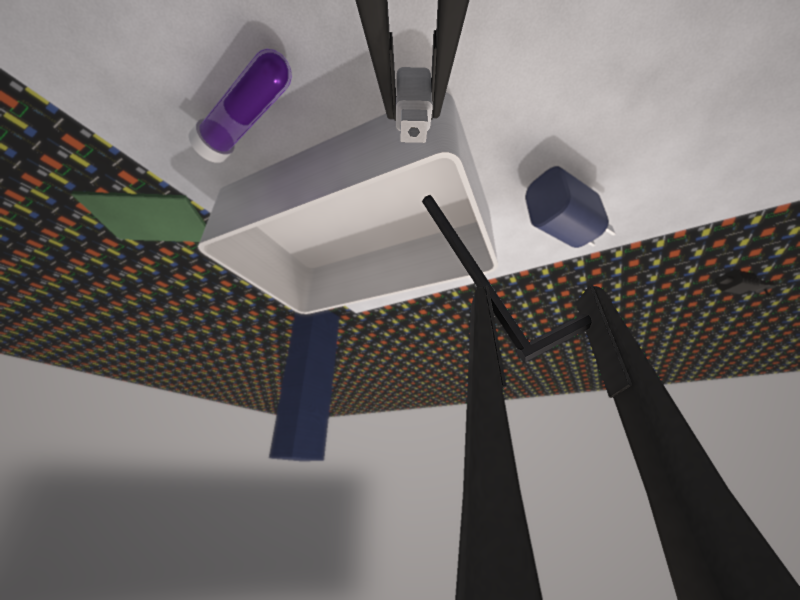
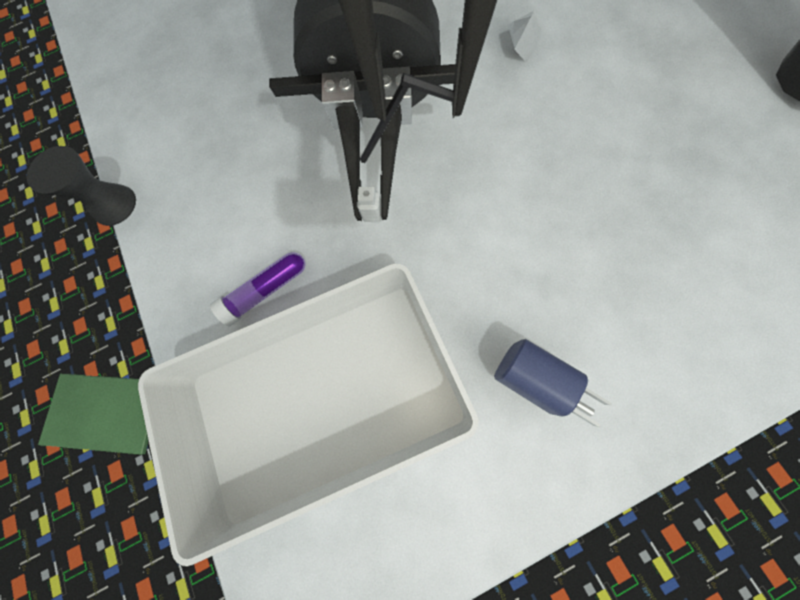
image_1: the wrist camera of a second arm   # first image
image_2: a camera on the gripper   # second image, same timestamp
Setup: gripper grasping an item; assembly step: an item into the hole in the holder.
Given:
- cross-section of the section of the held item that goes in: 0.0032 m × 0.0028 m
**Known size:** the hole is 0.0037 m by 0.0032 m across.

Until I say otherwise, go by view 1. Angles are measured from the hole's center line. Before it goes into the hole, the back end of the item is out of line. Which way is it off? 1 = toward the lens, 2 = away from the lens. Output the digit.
2

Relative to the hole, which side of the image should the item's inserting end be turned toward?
Right

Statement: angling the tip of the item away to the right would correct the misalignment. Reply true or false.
true

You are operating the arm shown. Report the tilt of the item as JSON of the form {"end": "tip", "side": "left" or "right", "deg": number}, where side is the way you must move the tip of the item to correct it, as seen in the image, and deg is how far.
{"end": "tip", "side": "right", "deg": 26.4}

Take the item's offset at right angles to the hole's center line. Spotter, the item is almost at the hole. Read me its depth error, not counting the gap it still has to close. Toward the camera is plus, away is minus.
+0.7 mm

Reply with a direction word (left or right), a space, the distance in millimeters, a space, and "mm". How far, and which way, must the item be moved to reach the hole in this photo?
left 3.1 mm
